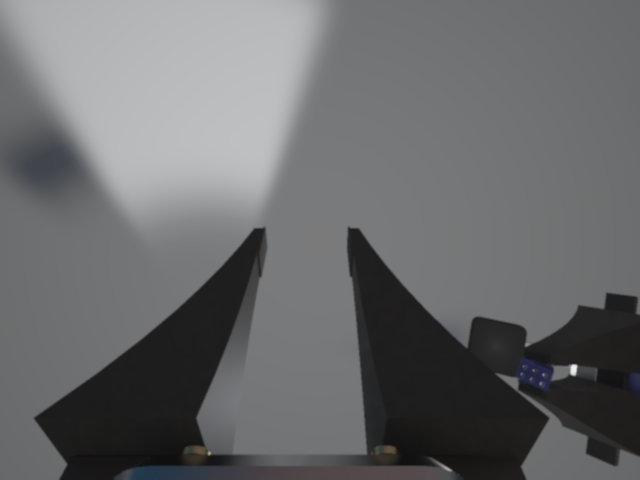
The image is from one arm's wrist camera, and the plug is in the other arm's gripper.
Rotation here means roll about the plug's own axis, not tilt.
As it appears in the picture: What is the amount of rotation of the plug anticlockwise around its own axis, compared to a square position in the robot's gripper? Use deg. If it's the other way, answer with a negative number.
-9
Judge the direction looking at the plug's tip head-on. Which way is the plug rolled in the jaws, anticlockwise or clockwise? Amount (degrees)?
Clockwise, 9°
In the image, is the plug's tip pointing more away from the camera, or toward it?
Toward
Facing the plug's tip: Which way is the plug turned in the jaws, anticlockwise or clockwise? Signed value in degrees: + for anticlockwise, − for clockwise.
-9
